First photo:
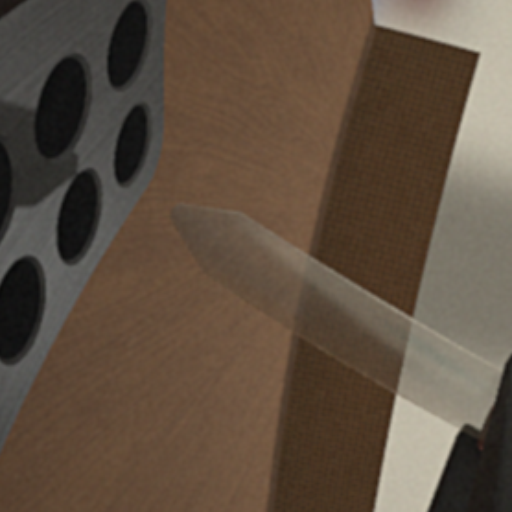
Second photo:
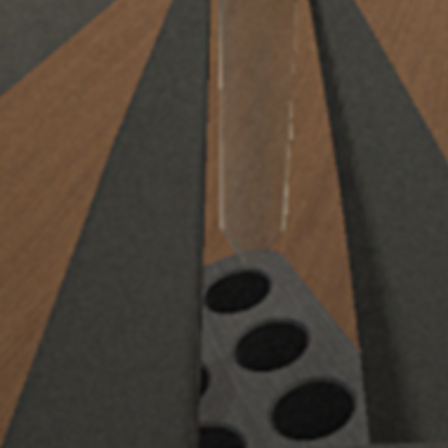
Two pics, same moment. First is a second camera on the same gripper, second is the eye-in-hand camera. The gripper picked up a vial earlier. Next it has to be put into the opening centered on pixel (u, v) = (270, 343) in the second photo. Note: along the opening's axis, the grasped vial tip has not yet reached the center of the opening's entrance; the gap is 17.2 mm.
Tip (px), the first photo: (175, 211)
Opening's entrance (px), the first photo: (80, 217)
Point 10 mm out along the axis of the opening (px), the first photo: (120, 228)
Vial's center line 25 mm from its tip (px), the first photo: (265, 271)
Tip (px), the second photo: (251, 261)
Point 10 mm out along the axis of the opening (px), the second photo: (261, 315)
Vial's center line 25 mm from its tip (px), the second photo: (253, 189)
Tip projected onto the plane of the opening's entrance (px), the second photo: (266, 310)
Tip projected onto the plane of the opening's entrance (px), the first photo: (108, 193)
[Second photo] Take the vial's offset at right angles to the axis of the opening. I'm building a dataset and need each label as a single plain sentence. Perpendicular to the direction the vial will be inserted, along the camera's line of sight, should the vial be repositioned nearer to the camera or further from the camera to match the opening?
It should be repositioned nearer to the camera.
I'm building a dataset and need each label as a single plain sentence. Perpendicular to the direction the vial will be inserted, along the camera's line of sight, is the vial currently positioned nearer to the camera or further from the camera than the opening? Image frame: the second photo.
It is positioned further from the camera.
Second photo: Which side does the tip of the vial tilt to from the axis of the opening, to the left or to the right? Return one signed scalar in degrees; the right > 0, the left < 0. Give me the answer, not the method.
-12
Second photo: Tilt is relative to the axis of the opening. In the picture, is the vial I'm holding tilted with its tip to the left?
Yes
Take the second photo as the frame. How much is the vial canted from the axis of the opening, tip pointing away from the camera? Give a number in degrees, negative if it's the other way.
14
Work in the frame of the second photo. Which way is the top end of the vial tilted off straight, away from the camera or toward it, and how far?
Toward the camera, 14 degrees
